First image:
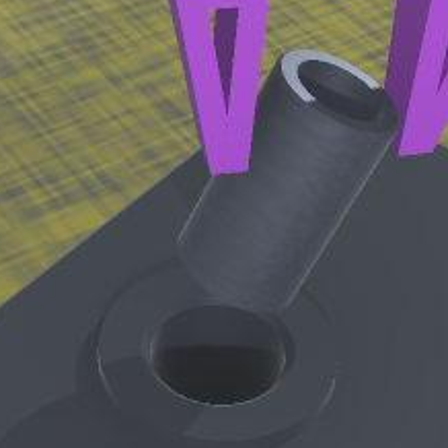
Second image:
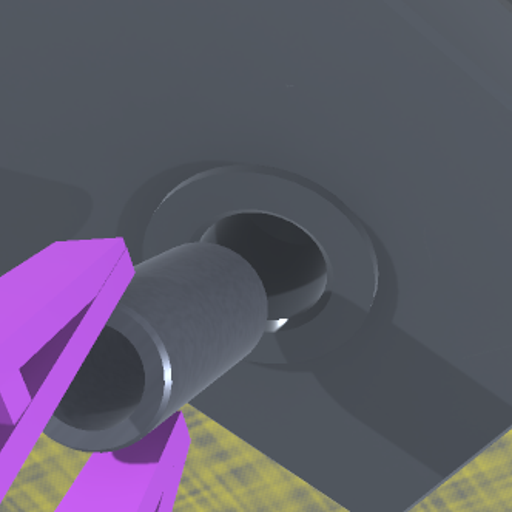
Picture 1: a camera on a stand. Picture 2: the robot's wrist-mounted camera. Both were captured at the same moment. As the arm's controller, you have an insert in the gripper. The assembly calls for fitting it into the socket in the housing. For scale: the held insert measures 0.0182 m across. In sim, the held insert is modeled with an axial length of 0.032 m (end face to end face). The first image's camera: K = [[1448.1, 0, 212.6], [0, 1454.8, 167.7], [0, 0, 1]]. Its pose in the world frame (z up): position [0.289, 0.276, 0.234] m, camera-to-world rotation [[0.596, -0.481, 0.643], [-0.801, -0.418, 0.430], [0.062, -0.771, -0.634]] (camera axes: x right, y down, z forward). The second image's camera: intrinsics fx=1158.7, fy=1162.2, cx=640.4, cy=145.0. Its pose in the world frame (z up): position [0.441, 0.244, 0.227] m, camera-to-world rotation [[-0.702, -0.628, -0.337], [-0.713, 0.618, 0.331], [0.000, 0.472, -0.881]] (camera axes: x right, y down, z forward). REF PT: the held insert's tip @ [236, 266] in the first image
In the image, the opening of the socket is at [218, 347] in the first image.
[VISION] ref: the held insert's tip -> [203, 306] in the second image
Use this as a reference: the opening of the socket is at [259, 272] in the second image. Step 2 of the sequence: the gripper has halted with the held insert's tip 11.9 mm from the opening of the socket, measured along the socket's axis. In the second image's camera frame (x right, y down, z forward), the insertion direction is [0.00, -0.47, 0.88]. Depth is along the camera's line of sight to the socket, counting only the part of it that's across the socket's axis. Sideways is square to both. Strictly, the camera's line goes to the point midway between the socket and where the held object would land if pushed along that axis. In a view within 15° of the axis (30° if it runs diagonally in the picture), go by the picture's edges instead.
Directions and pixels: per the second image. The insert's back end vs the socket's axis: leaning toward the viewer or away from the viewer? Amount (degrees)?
18° toward
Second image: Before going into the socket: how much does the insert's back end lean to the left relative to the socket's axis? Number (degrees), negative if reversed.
13
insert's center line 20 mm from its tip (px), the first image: [300, 158]
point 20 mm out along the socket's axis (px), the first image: [228, 243]
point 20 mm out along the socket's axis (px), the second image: [216, 357]
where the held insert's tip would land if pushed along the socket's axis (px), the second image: [229, 258]
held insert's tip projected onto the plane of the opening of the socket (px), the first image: [230, 325]
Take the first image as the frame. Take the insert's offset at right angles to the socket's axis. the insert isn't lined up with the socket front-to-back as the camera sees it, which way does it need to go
forward, toward the camera
